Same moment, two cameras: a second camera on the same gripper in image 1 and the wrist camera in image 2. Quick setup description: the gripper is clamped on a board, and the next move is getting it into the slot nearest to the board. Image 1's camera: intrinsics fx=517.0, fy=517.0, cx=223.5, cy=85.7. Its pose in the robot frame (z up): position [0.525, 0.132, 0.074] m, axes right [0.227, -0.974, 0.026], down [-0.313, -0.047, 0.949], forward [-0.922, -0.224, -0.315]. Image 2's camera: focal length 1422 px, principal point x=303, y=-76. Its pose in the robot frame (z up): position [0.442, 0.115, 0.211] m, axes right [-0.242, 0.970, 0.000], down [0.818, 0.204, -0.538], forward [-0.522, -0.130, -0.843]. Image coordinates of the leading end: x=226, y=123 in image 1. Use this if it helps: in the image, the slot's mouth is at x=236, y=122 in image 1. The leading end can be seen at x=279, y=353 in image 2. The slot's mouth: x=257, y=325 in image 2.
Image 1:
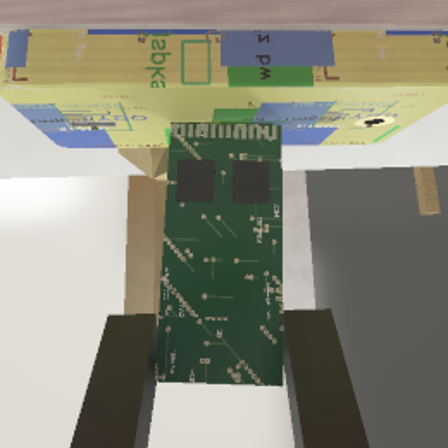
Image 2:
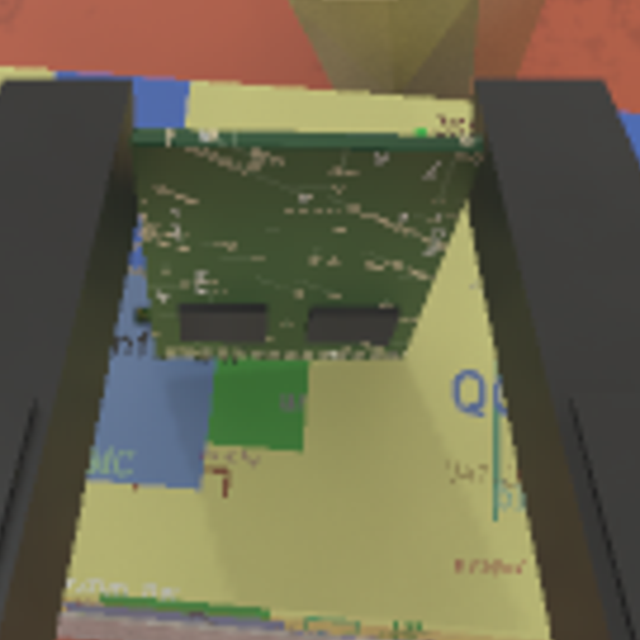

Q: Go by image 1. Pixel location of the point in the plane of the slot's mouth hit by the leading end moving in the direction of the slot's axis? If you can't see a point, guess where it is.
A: x=226, y=119

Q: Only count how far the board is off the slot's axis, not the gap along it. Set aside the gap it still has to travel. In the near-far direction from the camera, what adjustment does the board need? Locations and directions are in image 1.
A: Move it farther from the camera.

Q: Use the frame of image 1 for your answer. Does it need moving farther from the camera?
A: Yes.

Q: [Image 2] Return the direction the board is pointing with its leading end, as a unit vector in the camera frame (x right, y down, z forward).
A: [-0.05, 0.54, 0.84]

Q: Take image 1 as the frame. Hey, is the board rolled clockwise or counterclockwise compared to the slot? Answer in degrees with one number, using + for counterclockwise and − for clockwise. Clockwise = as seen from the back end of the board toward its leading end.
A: +5

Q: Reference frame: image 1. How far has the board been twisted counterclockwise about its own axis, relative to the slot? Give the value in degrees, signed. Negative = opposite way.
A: +5

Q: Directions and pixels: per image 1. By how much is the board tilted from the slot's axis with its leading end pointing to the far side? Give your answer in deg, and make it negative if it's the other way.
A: 0

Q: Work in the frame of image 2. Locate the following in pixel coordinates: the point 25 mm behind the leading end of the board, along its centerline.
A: x=288, y=283

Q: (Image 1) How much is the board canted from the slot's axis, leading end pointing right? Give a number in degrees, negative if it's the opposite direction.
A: +3

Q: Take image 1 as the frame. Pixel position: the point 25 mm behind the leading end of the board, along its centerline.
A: x=223, y=220

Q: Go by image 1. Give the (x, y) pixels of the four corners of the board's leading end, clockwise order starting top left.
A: x=170, y=121, x=281, y=124, x=281, y=125, x=171, y=123

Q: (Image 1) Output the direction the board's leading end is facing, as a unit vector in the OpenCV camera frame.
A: [0.03, -0.95, 0.31]

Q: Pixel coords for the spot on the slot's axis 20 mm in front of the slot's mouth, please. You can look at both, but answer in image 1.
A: x=238, y=197

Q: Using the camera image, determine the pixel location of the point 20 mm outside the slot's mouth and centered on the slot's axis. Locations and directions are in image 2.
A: x=252, y=270

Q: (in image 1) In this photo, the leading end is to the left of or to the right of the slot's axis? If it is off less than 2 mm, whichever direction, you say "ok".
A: Left

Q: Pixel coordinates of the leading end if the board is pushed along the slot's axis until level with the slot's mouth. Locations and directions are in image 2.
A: x=279, y=355

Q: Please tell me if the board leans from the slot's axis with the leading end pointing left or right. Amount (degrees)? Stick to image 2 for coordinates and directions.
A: 3 deg left

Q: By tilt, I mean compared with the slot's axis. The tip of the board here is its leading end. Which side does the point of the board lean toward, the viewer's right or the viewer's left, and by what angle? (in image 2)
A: The viewer's left, 3°
